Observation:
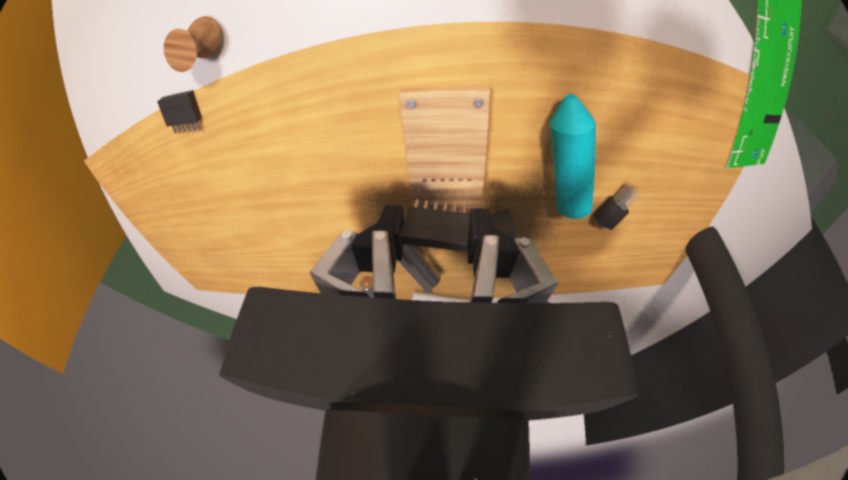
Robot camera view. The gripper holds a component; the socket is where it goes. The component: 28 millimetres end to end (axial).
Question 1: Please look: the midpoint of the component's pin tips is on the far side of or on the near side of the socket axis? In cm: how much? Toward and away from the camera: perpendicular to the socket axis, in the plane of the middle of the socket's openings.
0.21 cm to the far side
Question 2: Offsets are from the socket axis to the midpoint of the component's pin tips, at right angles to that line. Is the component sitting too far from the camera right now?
Yes
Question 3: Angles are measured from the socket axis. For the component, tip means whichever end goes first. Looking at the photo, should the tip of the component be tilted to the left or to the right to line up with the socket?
To the left.
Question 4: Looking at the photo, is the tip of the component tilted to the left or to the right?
To the right.
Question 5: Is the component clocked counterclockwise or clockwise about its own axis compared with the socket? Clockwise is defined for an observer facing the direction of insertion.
clockwise
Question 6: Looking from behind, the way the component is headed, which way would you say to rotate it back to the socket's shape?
Counterclockwise.
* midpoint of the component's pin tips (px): (440, 203)
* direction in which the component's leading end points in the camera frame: [0.16, -0.76, 0.63]
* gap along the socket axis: 1.68 cm
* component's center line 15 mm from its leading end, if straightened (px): (440, 224)
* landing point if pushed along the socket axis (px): (441, 183)
